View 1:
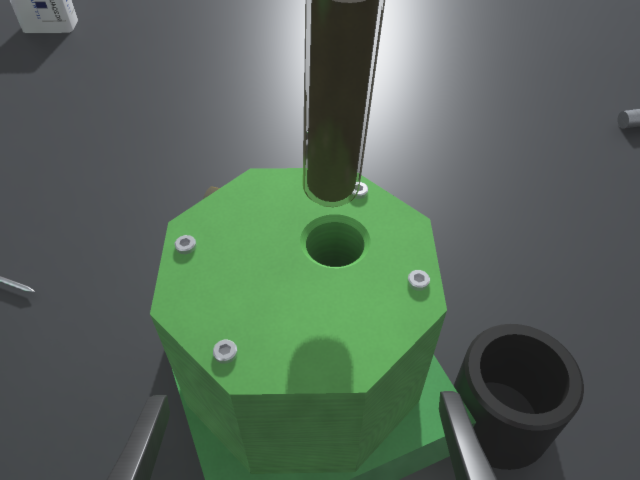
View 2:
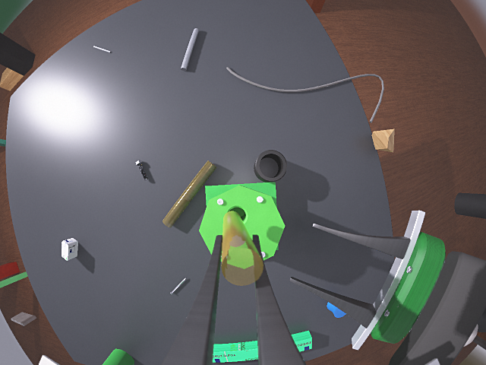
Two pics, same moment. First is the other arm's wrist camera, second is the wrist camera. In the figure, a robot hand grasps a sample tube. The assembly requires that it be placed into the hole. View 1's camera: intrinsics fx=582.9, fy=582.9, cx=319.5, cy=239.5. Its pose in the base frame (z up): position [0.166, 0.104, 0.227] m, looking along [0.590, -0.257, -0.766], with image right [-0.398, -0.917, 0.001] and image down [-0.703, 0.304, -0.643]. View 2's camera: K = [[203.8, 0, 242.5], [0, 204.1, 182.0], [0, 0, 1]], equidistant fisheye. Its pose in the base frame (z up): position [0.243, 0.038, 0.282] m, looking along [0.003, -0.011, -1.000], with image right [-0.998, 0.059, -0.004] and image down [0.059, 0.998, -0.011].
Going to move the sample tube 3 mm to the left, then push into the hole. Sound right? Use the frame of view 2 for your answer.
Not yet. That move goes the wrong way. Swing the sample tube's rear end 5° to the left, pivoting on its tip. Move the sample tube 3 mm to the right. Then push it straight in.
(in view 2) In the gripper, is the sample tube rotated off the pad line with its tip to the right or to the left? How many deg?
5° left
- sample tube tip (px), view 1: (330, 187)
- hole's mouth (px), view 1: (335, 240)
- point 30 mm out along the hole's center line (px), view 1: (338, 148)
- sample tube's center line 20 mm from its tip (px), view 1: (335, 123)
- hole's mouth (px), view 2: (237, 216)
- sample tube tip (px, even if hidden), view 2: (232, 219)
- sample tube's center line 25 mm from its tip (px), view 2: (233, 226)
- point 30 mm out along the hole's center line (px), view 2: (235, 223)
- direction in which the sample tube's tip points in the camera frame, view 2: [-0.09, 0.01, 1.00]
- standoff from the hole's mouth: 16 mm
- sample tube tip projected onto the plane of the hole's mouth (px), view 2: (233, 216)
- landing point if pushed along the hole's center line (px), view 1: (330, 231)
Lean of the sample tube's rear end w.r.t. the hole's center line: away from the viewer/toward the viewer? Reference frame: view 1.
toward
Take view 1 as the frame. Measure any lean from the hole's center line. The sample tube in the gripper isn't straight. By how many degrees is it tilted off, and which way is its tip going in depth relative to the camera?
5°, tip away from the camera
